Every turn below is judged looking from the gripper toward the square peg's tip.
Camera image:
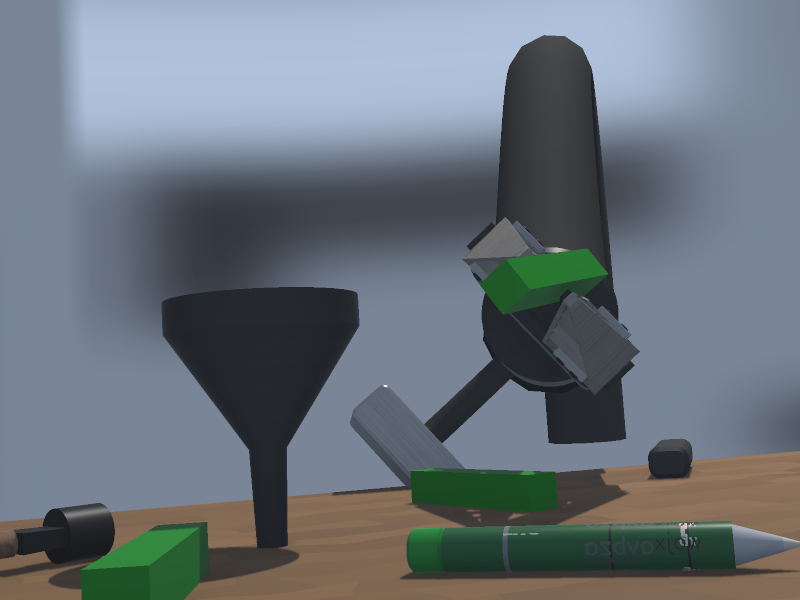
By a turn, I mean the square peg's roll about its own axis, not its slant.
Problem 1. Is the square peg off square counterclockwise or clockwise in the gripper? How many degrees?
Counterclockwise, 3 deg

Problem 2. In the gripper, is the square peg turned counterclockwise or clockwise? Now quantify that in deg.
Counterclockwise, 3 deg
